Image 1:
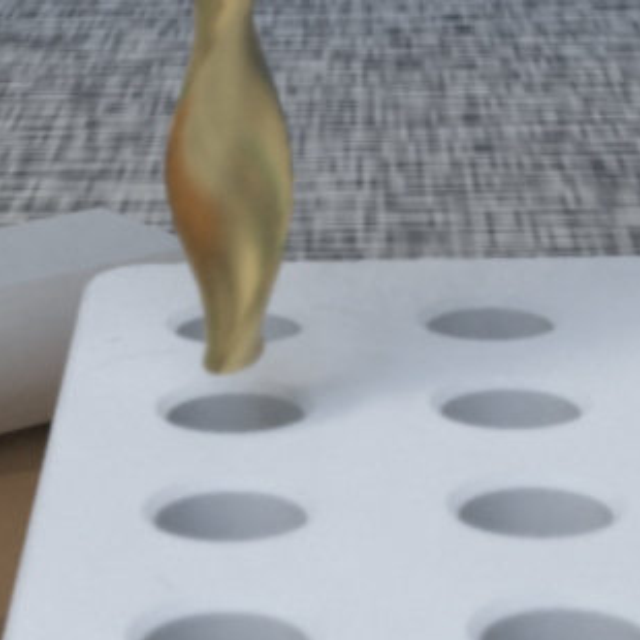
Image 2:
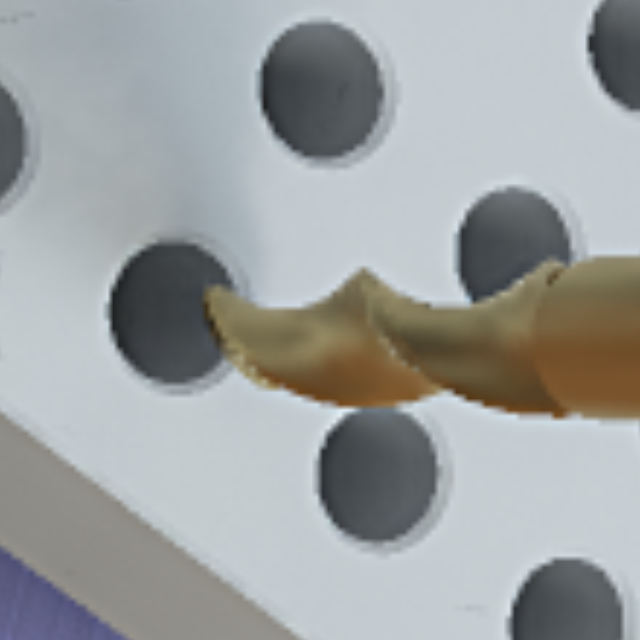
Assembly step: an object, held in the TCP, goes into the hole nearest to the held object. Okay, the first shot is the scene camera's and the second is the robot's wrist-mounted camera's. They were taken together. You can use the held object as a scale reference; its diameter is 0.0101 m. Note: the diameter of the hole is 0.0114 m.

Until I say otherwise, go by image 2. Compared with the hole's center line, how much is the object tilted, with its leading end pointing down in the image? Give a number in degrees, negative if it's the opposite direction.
-1

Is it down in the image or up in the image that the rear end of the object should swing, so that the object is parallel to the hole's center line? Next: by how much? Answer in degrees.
Up, 1°

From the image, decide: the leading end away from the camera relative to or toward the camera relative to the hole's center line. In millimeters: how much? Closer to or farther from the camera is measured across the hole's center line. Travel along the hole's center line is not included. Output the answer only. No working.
Away, 3.0 mm
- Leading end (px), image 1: [233, 354]
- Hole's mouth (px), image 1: [234, 405]
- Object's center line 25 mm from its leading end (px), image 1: [225, 44]
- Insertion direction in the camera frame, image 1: [0.03, 0.93, 0.37]
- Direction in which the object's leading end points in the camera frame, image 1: [0.04, 0.93, 0.38]
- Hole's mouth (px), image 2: [179, 312]
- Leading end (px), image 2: [245, 338]
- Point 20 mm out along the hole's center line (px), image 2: [291, 306]
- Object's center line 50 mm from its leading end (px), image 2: [595, 338]
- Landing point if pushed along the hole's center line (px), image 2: [214, 339]
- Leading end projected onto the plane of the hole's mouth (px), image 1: [235, 421]
